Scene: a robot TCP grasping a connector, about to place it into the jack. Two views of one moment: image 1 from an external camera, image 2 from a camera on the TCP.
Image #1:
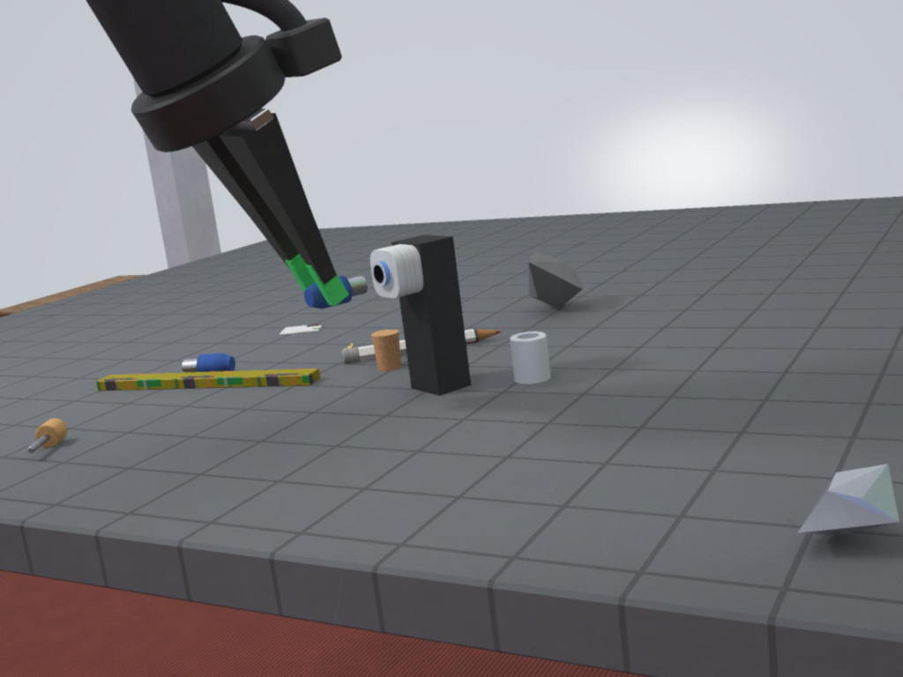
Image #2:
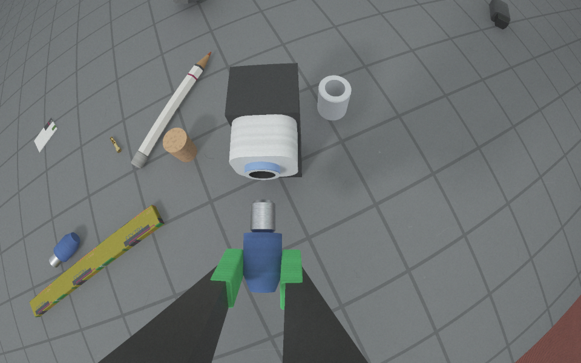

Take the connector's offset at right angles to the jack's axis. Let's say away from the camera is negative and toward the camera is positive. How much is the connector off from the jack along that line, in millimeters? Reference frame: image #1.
-0.7 mm
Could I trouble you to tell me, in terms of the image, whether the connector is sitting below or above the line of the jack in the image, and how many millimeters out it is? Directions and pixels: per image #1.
Below, 3.9 mm
